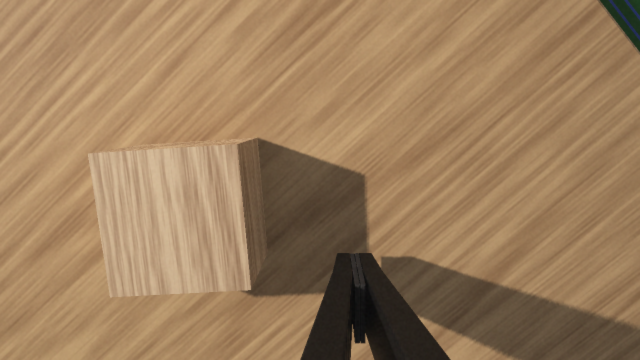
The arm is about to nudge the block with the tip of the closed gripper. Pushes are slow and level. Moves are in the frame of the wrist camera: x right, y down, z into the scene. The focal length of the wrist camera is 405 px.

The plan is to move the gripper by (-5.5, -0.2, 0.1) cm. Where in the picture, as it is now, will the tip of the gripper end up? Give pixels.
(219, 272)

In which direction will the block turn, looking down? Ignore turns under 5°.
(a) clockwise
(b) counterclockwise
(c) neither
a
